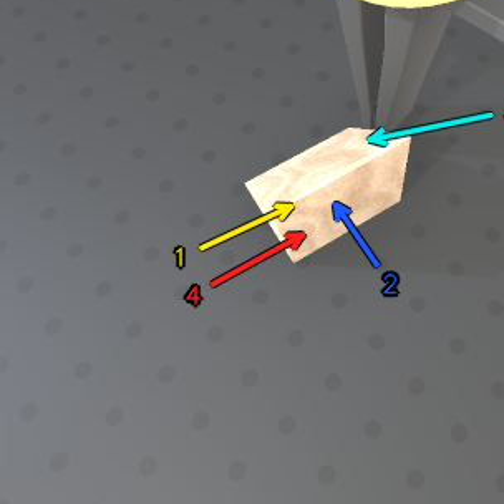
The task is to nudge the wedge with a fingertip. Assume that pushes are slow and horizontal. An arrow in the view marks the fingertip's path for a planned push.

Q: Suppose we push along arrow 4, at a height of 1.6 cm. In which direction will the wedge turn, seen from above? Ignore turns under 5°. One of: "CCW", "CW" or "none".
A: CCW
